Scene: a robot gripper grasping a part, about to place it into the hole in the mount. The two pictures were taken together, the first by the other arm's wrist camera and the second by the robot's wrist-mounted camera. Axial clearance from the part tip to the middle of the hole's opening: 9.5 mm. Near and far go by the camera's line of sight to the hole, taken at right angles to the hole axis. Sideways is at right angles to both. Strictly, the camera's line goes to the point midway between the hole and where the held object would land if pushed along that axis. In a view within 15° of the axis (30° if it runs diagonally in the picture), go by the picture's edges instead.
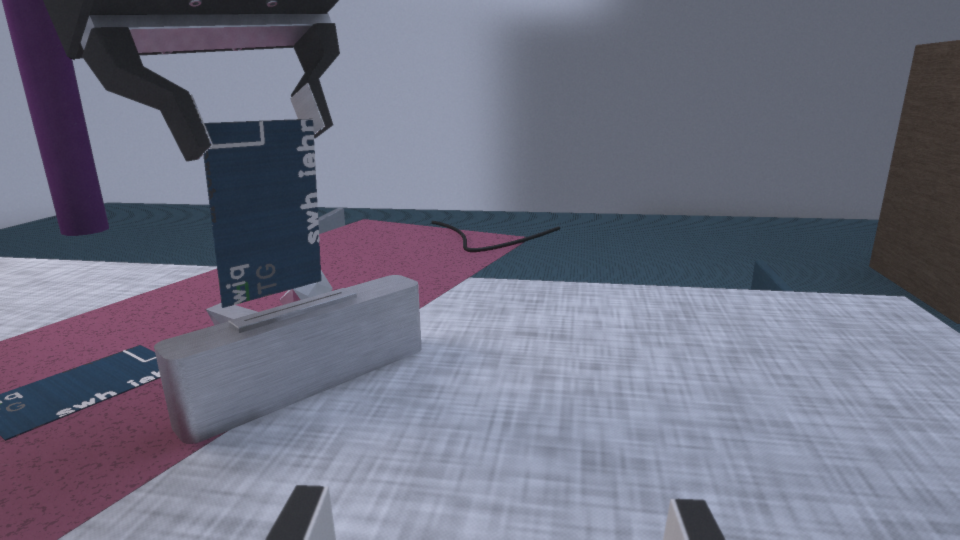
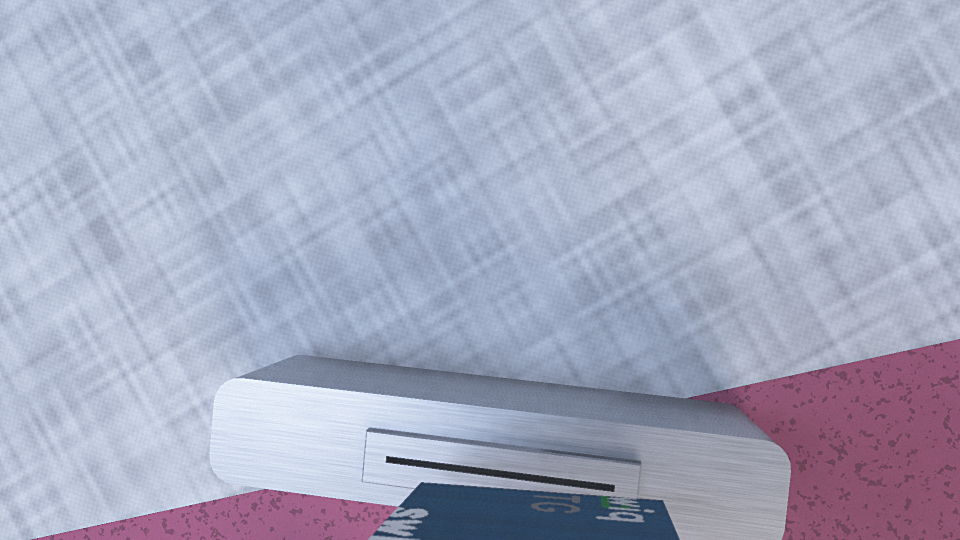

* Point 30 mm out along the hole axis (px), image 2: [484, 517]
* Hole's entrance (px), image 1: [295, 305]
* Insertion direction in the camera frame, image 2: [0.12, -0.02, 0.99]
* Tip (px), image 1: [274, 293]
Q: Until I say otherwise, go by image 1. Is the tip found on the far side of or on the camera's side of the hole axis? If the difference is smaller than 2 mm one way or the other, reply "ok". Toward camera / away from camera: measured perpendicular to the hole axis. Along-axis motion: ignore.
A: Camera's side
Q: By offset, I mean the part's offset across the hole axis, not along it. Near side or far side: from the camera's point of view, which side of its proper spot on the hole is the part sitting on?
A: Near side
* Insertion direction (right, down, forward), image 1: [0.02, 0.95, 0.31]
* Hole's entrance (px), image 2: [498, 473]
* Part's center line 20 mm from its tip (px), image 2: [534, 516]
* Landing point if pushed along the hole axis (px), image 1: [277, 311]
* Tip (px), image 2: [539, 492]
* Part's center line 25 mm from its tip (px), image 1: [271, 247]
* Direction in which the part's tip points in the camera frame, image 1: [-0.05, 0.94, 0.35]
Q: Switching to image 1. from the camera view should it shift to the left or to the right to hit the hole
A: to the right
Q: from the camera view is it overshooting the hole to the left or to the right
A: to the left
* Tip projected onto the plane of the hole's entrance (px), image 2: [541, 480]
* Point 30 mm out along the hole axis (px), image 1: [288, 251]
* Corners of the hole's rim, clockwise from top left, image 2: [388, 456], [612, 484], [611, 491], [388, 463]
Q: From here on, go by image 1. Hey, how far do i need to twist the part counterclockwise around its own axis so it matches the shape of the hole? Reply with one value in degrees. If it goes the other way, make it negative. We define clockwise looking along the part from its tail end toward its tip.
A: -3
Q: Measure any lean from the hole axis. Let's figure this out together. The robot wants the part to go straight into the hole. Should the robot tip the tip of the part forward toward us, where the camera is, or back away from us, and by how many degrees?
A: Forward toward us, 3 degrees.
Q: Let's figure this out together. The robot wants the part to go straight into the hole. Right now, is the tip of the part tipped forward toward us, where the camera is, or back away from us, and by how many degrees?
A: Back away from us, 3 degrees.
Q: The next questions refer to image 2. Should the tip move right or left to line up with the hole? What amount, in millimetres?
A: 10.1 mm left
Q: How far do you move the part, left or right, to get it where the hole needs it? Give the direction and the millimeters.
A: 10.1 mm left
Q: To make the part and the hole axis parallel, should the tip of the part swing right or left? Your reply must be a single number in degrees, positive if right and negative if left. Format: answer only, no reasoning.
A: -2
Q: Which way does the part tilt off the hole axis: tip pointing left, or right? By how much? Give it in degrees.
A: 2° right
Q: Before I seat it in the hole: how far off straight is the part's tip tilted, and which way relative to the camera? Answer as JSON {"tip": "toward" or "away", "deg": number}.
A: {"tip": "away", "deg": 4}
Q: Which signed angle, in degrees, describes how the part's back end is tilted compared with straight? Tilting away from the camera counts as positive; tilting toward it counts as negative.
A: -4°
